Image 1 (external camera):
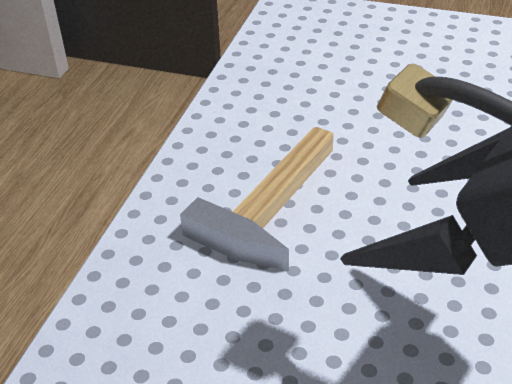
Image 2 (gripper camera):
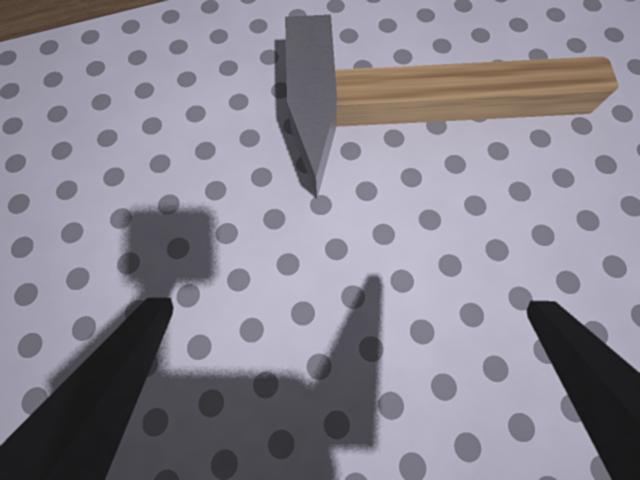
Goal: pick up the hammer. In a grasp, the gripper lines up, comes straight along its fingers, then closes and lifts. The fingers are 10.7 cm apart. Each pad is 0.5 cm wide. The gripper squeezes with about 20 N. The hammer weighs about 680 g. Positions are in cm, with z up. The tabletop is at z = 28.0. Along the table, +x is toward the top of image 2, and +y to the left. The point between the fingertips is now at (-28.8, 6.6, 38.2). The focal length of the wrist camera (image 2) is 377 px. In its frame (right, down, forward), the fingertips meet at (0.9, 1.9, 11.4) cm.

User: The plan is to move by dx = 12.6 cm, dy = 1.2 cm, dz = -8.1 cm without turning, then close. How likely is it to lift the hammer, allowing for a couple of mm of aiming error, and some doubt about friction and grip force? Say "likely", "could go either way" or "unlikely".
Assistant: could go either way

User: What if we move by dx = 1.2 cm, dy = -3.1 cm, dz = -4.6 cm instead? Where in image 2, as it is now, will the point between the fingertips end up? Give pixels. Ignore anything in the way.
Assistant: (414, 290)

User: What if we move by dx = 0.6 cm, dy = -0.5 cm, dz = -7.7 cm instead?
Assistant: (348, 313)
